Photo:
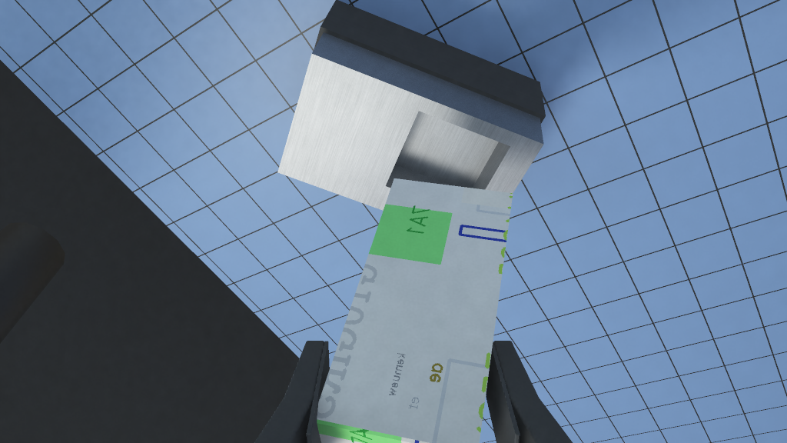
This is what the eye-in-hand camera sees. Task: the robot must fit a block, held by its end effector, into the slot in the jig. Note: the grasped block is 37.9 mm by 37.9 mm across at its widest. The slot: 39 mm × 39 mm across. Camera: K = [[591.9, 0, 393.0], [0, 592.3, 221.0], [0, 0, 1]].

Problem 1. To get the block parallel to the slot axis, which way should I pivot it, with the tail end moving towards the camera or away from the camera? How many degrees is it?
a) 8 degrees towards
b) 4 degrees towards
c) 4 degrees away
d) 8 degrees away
a
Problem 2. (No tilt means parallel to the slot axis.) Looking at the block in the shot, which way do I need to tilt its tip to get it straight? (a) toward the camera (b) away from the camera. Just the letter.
b
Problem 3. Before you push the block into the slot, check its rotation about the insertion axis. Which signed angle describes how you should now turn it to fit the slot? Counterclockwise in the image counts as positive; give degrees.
-21°
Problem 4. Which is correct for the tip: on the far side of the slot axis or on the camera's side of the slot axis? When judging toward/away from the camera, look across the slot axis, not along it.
Camera's side
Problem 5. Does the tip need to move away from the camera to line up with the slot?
Yes
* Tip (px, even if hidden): [451, 225]
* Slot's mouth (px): [445, 167]
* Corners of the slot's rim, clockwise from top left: [418, 110], [510, 146], [469, 216], [385, 186]
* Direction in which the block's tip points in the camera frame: [0.23, -0.72, 0.66]
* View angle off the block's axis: 47 degrees
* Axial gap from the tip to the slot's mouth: 46.9 mm
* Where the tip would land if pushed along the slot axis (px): [456, 151]
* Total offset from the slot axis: 8.5 mm
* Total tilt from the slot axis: 10 degrees
